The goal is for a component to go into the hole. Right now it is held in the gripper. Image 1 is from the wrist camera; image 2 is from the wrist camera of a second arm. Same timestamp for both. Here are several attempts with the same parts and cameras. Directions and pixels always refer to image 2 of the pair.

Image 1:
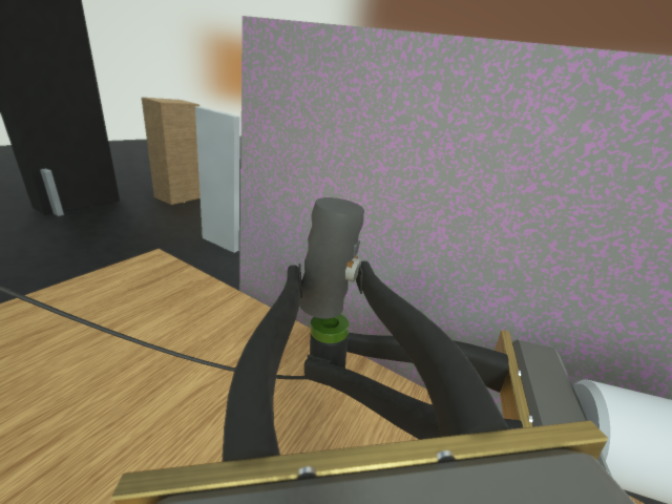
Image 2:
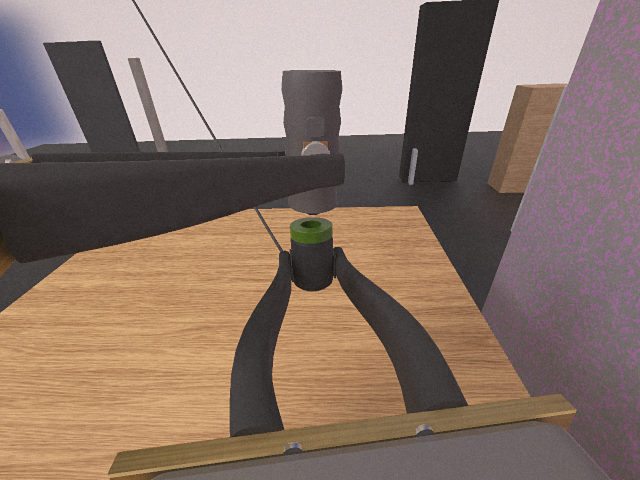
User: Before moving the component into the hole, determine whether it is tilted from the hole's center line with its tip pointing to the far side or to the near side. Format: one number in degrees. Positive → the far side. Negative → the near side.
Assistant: 8
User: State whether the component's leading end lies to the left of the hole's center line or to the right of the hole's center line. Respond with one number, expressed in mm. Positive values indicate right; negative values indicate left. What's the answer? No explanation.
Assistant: 1
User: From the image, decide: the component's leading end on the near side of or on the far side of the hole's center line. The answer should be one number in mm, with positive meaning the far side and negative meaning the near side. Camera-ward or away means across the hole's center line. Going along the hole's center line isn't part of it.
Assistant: 8
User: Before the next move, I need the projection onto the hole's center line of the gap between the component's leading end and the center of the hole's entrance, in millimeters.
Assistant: 5 mm

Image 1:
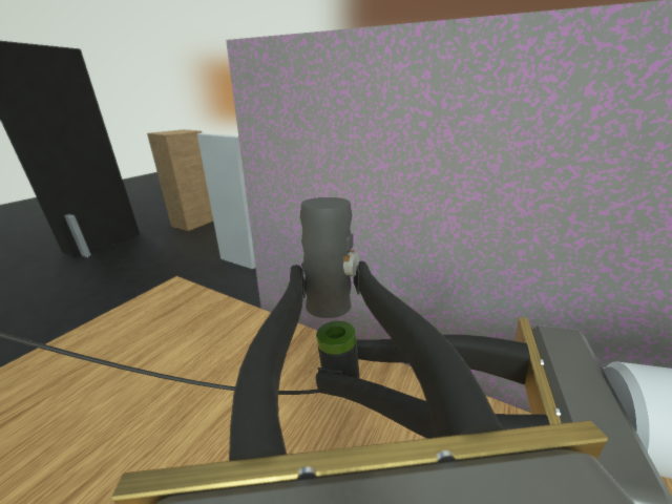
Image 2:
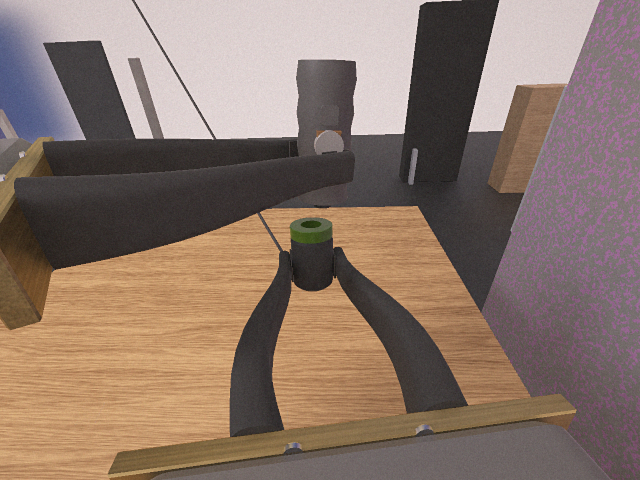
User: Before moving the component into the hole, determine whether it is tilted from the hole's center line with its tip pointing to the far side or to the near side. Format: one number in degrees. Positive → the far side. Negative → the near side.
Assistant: 4
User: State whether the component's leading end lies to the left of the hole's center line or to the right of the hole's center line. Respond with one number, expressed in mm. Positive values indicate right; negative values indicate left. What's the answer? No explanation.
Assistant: 7
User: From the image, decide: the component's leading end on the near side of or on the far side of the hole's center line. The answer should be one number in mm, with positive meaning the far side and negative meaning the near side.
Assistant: 8
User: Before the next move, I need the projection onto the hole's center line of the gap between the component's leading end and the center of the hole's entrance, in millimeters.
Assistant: 9 mm
